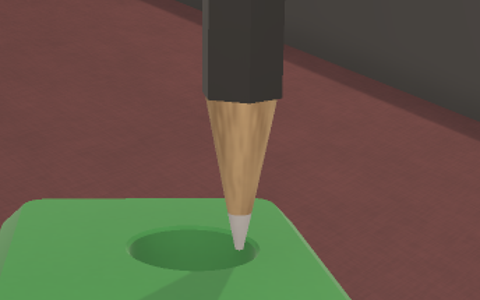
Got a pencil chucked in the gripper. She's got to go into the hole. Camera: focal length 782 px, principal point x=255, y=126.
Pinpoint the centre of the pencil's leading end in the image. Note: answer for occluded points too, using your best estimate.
x=239, y=248
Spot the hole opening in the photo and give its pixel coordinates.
x=193, y=246
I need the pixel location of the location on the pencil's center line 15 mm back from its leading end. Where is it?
x=241, y=93
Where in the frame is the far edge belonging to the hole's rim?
x=195, y=226
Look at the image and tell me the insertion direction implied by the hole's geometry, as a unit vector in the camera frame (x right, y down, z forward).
[-0.05, 0.98, 0.19]
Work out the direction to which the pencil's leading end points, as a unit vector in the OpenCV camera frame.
[-0.02, 0.97, 0.24]
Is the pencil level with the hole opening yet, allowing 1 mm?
yes
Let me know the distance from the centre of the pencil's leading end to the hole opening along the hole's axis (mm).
0.2
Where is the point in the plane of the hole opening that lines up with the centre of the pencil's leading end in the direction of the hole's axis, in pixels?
x=239, y=250
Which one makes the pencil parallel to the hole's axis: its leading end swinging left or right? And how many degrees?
2 deg left
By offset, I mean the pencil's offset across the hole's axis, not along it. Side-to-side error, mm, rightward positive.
4.4 mm
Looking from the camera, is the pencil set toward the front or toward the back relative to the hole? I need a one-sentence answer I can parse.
It is set toward the front.
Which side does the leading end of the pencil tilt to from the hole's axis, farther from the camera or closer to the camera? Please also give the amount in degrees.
3 deg farther
